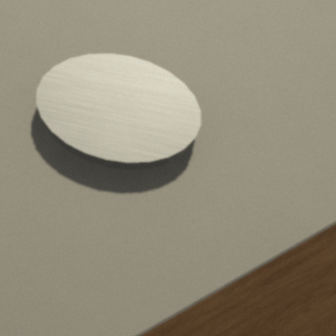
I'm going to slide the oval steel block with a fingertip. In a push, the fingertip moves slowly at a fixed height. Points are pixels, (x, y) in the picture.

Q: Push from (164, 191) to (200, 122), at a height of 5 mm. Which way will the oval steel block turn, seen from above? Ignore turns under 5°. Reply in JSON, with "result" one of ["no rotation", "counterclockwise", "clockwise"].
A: {"result": "counterclockwise"}
